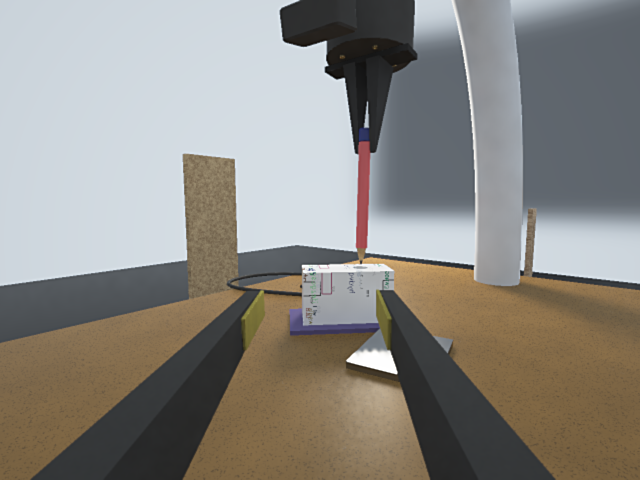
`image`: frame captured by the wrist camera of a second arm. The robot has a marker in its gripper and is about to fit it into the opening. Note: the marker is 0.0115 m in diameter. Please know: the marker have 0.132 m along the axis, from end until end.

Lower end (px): (360, 264)
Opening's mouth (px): (360, 267)
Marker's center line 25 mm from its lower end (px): (361, 239)
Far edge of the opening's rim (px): (360, 266)
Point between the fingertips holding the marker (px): (365, 153)
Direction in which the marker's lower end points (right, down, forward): [-0.02, 1.00, 0.06]
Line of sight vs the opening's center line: 79°
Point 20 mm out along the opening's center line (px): (360, 247)
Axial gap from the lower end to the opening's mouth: 0.38 cm
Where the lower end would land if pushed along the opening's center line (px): (360, 268)
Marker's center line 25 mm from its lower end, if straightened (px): (361, 239)
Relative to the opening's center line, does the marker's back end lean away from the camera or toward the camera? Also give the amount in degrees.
3° away
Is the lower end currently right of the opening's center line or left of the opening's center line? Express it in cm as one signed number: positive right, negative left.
0.07
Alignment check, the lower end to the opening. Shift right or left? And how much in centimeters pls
0.07 cm left
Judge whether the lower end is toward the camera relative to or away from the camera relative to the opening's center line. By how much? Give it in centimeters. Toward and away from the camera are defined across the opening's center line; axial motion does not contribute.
Unclear from this view: probably between 0.80 cm toward and 1.40 cm away. A closer look or another angle would help.
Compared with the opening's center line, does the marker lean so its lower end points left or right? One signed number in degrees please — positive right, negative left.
-1
